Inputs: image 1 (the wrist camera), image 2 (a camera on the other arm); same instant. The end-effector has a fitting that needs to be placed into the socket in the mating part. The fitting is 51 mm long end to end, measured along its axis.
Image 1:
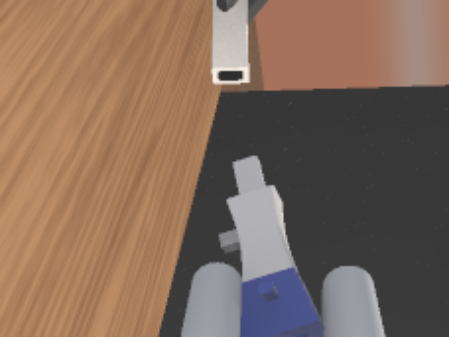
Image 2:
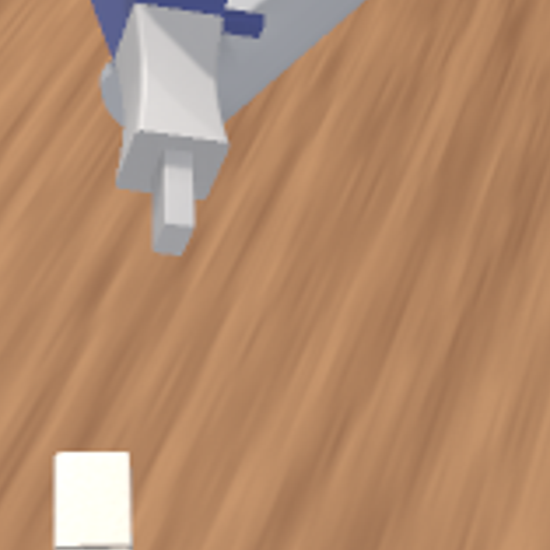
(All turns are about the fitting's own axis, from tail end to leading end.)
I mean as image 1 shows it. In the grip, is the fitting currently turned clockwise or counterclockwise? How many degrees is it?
13° counterclockwise

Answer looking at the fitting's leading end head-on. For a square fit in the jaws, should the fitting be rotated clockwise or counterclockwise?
counterclockwise

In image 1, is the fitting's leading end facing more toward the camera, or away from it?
away
